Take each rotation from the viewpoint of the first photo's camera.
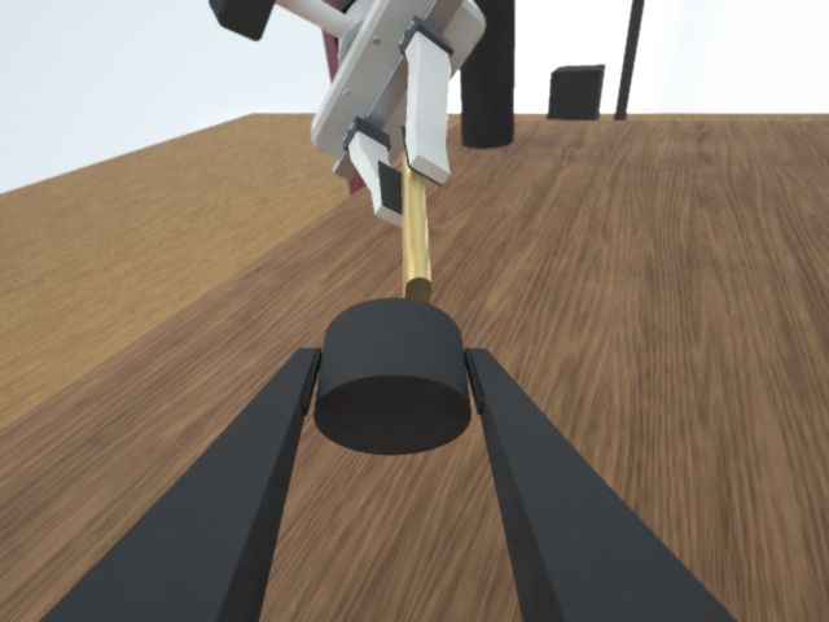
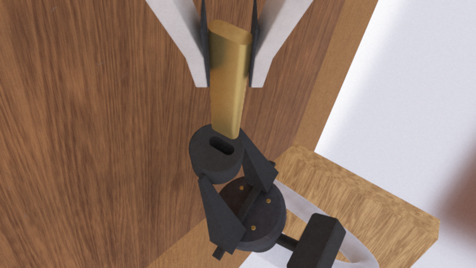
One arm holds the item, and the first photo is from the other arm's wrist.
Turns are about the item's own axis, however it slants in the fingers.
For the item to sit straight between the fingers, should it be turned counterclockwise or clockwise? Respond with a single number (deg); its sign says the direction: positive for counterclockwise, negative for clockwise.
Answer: -30
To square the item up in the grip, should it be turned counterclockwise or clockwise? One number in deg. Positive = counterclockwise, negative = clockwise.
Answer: -30
